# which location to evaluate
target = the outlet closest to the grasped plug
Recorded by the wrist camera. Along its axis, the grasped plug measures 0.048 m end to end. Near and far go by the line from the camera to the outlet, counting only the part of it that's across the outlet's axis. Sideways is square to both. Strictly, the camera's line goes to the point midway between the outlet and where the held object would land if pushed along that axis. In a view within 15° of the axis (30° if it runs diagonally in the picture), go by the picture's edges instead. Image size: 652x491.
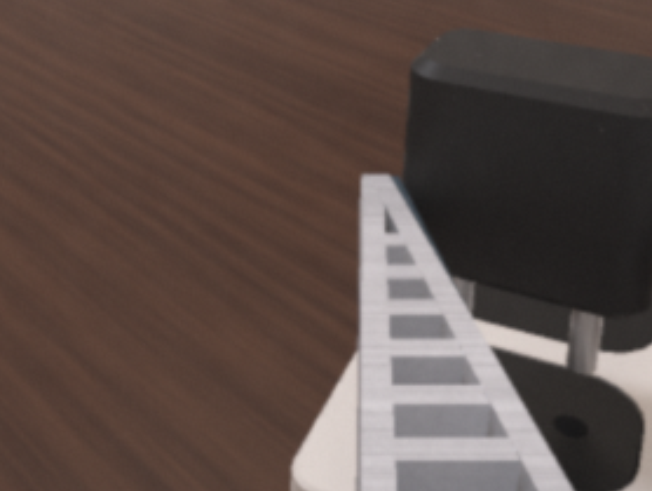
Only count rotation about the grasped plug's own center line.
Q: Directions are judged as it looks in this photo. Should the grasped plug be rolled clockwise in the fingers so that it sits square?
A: no
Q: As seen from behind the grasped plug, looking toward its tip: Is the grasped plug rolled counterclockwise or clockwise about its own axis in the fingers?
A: clockwise
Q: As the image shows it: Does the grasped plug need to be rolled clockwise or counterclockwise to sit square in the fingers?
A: counterclockwise
